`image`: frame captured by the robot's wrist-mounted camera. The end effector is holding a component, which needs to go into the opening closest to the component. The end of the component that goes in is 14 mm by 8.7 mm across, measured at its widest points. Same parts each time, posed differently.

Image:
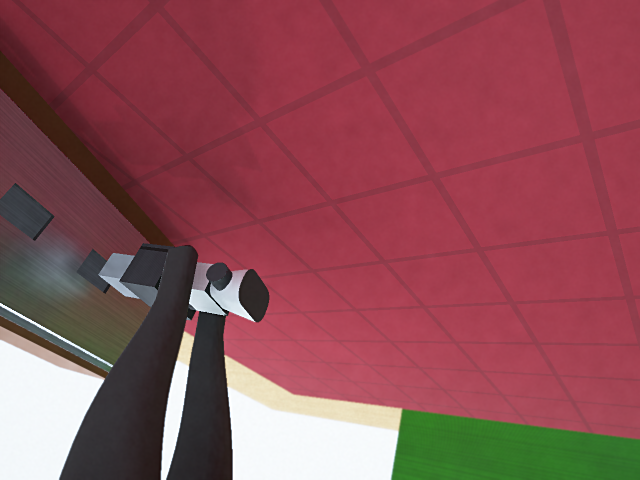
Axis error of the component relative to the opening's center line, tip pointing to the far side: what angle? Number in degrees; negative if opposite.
0.0
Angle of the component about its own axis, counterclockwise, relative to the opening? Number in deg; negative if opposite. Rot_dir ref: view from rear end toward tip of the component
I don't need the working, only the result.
0.0
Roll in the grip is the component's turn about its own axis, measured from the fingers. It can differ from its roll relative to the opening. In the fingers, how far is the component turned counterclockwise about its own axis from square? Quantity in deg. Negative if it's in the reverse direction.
0.0
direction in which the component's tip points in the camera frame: [-0.93, -0.09, 0.35]

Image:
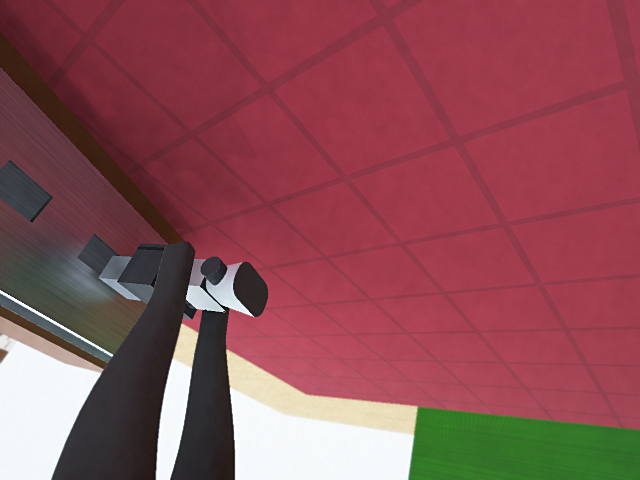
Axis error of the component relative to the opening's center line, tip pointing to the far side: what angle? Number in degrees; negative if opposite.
1.9
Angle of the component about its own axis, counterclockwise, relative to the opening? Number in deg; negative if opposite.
0.0
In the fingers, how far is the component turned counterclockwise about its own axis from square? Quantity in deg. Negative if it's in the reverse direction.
0.0
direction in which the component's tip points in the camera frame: [-0.92, -0.03, 0.40]

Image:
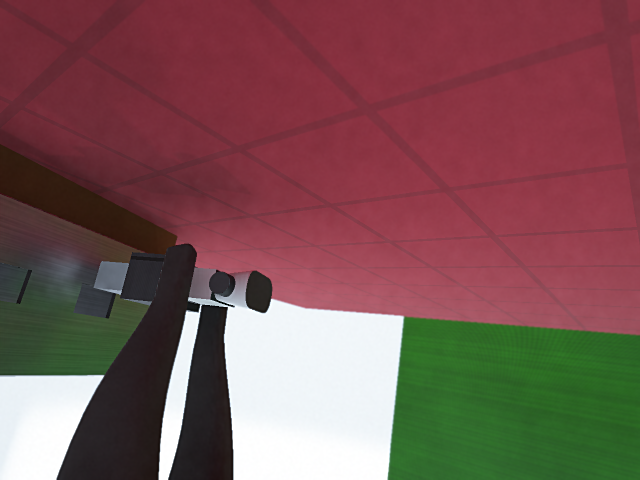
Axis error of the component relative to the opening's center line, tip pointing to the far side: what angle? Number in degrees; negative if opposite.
-2.4
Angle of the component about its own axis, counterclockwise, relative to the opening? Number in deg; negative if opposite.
-0.1
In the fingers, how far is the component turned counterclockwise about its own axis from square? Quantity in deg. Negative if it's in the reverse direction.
18.4
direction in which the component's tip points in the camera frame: [-0.96, -0.05, 0.27]

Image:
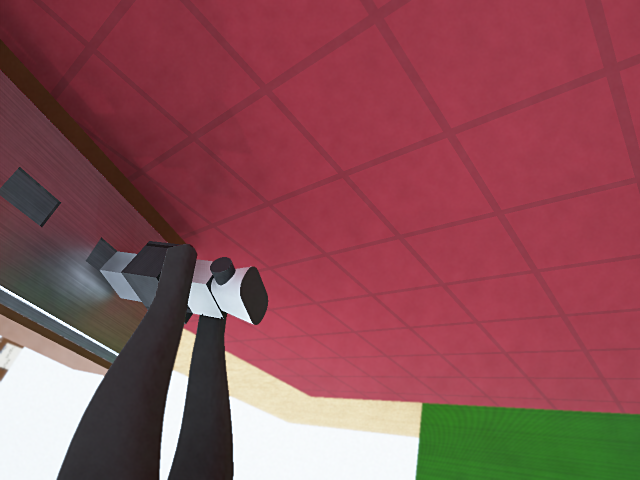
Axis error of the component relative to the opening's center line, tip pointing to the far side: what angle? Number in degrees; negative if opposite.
-1.2
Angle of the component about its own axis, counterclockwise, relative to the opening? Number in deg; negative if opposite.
-12.0
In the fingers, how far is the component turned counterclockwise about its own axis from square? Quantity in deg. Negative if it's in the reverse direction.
-12.0
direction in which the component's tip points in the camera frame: [-0.93, -0.09, 0.35]

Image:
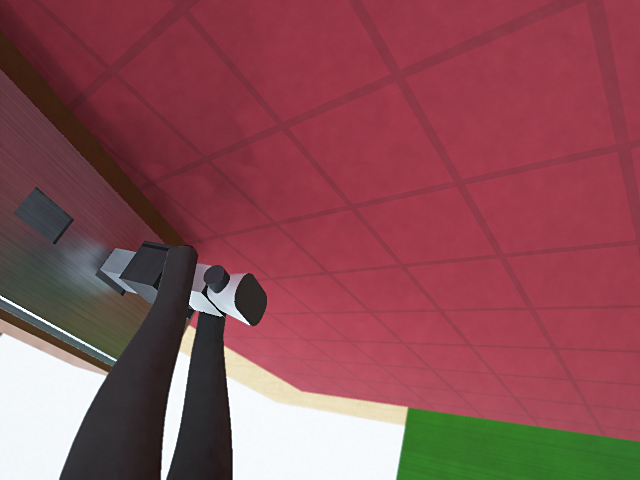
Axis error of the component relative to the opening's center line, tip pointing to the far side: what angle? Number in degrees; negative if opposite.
1.0
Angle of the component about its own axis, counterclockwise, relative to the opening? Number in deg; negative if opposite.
-0.7
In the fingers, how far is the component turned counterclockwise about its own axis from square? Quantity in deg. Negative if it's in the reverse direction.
0.0
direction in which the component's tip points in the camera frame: [-0.91, -0.14, 0.38]

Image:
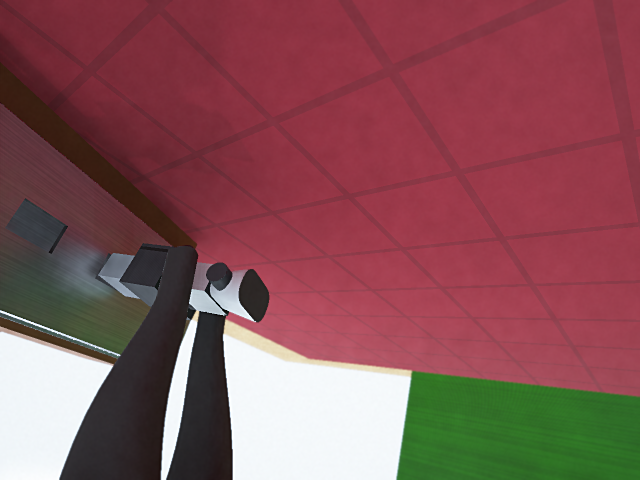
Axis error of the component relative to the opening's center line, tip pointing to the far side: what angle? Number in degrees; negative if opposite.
0.0
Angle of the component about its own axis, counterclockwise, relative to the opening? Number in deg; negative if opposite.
-6.9
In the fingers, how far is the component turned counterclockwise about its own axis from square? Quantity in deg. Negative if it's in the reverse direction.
0.0
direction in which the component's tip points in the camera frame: [-0.93, -0.09, 0.35]

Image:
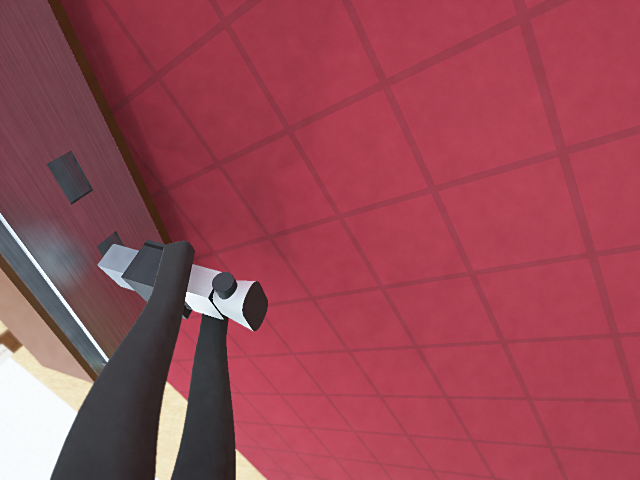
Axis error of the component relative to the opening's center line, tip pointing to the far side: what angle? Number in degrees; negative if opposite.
-6.2
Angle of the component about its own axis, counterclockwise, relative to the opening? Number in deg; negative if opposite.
16.5
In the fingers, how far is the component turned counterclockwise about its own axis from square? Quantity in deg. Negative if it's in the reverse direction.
-0.1
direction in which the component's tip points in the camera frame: [-0.93, -0.22, 0.29]

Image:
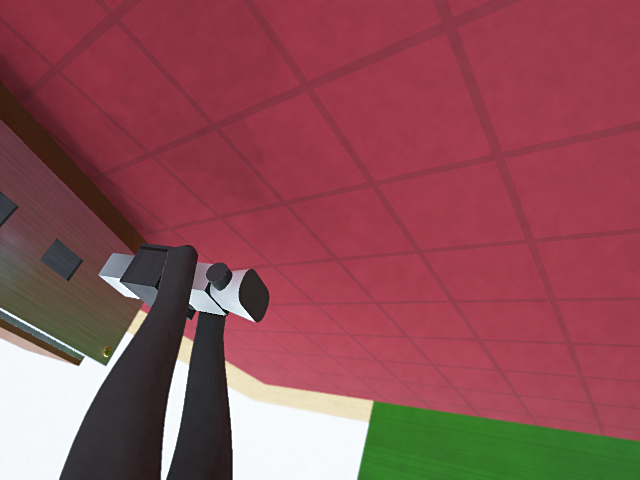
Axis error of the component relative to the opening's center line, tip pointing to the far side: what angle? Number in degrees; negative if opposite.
2.2
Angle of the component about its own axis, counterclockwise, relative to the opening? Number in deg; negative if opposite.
0.0
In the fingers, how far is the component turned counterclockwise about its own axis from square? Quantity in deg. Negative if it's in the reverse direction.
0.0
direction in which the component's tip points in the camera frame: [-0.93, -0.09, 0.35]
